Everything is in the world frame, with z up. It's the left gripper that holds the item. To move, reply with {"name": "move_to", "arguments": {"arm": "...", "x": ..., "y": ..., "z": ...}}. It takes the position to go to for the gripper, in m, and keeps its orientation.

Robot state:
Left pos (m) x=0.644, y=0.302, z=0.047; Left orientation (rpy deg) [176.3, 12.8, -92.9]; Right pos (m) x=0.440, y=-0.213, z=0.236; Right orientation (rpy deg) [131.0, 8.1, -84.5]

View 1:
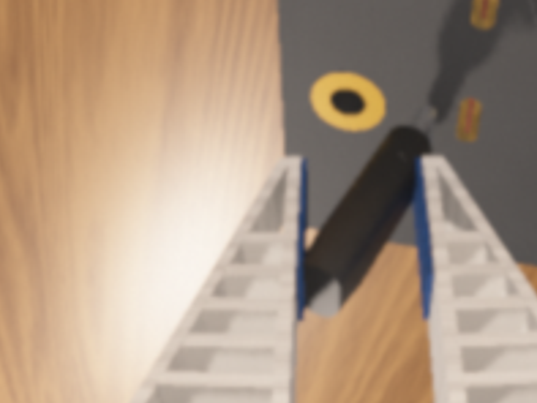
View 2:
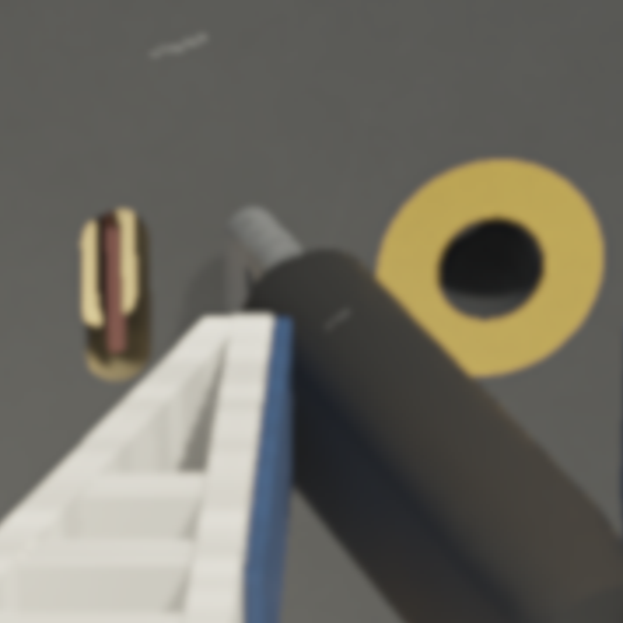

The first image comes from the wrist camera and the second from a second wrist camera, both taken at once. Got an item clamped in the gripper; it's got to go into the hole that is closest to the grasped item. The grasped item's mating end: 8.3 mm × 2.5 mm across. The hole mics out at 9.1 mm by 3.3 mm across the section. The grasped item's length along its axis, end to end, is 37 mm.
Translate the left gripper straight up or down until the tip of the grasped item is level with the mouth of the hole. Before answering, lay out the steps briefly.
Now at x=0.644, y=0.302, z=0.047
Move by x=0.000, y=0.000, z=-0.002
x: 0.644 + 0.000 = 0.644
y: 0.302 + 0.000 = 0.302
z: 0.047 - 0.002 = 0.045
Answer: {"name": "move_to", "arguments": {"arm": "left", "x": 0.644, "y": 0.302, "z": 0.045}}
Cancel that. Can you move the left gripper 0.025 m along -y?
{"name": "move_to", "arguments": {"arm": "left", "x": 0.644, "y": 0.277, "z": 0.047}}
